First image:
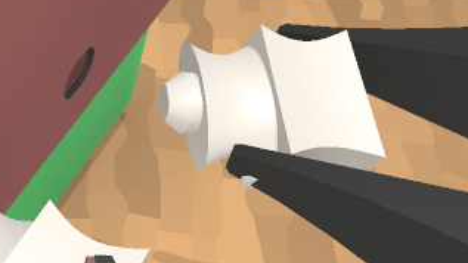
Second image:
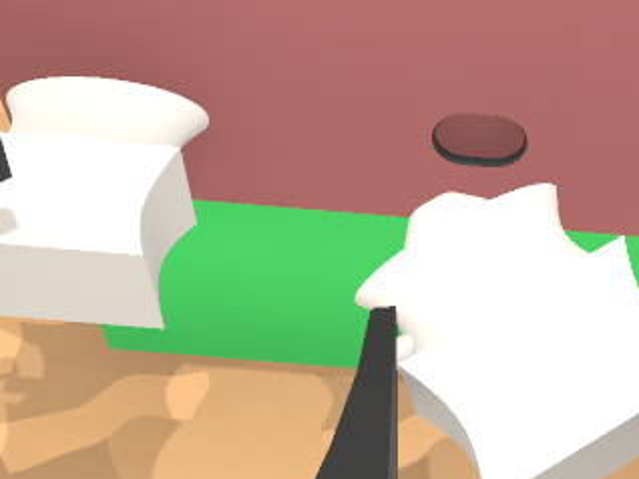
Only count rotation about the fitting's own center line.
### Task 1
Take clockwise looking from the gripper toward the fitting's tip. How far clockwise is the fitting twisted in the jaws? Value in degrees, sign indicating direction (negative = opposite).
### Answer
-6
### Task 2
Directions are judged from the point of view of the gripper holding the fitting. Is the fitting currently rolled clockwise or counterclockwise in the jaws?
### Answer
counterclockwise
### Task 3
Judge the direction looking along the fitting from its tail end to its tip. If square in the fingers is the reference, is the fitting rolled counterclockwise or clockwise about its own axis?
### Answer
counterclockwise
